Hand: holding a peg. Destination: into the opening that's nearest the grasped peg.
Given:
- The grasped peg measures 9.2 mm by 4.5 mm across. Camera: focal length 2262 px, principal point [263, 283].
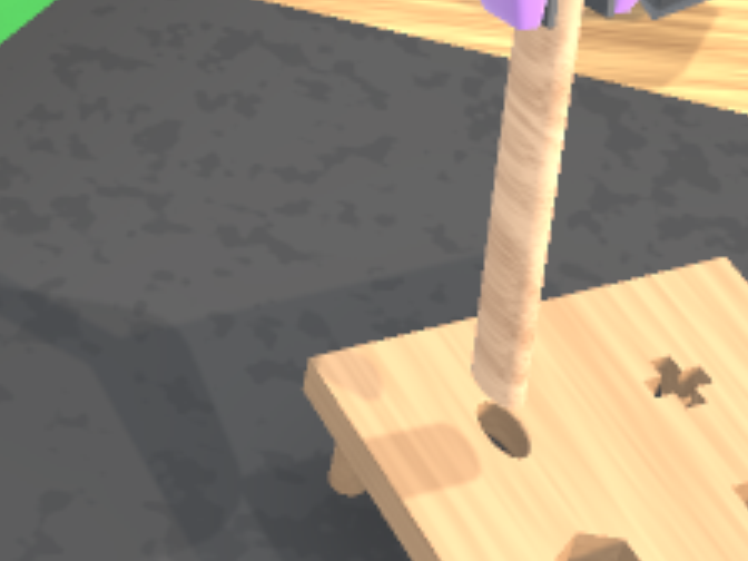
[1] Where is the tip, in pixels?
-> [497, 383]
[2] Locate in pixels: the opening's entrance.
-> [503, 428]
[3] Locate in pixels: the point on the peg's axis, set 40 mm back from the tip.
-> [538, 84]
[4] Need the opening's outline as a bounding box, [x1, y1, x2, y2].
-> [476, 400, 529, 457]
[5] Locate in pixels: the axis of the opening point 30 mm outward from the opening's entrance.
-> [559, 233]
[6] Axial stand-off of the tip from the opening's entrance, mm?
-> 9 mm
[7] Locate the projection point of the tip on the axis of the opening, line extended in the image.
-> [518, 373]
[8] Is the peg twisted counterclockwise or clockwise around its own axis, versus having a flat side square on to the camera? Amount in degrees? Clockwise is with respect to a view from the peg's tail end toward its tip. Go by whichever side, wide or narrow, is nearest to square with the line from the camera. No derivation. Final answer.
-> counterclockwise, 35°
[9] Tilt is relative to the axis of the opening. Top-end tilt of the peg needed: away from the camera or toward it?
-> The top end needs tilting 2° toward the camera.
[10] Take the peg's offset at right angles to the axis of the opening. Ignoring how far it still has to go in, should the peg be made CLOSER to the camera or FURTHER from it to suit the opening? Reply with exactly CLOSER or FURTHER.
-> FURTHER
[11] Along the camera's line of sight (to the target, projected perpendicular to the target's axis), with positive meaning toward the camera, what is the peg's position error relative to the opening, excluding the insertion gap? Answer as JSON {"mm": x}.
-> {"mm": 3}
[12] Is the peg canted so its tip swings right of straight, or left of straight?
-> Right
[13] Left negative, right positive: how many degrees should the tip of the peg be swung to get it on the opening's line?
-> -6°
